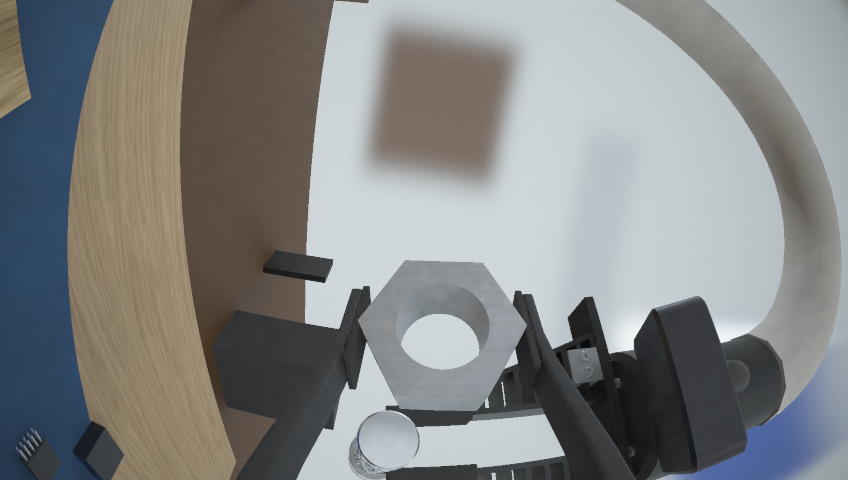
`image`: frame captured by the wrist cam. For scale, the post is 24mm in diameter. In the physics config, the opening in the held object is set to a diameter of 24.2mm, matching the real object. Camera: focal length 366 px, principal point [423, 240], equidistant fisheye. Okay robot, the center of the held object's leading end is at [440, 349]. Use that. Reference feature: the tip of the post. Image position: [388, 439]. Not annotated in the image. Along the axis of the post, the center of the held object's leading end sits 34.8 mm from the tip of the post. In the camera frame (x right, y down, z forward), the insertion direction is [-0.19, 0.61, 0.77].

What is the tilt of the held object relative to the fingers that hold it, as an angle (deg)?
65.2°

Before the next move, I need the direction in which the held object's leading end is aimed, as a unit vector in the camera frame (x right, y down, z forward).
[0.00, 0.58, 0.81]

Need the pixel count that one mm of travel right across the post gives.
2.7

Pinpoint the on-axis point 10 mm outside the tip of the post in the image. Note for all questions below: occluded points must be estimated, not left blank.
[391, 436]

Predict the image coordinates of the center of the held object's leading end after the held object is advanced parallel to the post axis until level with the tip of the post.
[419, 380]

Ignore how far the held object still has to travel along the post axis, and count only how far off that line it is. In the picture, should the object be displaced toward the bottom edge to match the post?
Yes

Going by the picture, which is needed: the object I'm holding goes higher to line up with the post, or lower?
lower

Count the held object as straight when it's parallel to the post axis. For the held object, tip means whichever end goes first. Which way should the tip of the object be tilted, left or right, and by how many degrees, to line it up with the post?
Left, 11.0 degrees

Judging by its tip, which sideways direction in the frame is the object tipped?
Right

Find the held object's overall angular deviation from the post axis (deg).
11.4°
